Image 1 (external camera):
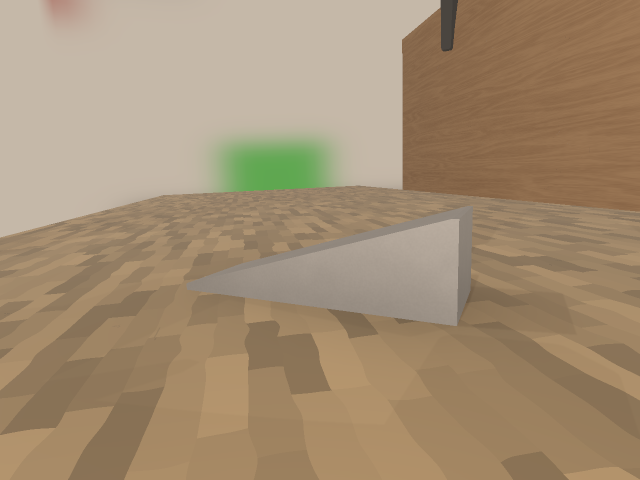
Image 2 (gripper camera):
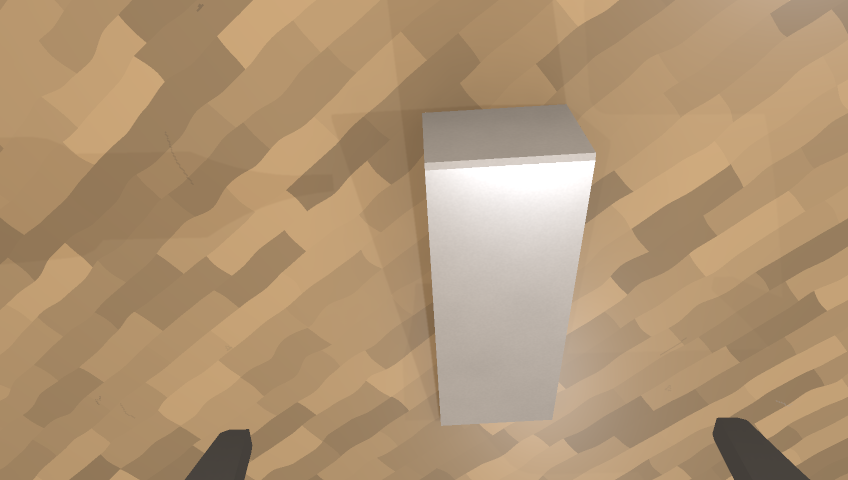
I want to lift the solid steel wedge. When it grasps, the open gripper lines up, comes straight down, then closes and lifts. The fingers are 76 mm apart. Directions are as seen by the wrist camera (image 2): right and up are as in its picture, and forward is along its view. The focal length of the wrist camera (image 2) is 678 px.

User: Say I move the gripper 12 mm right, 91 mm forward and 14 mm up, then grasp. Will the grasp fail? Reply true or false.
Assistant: false
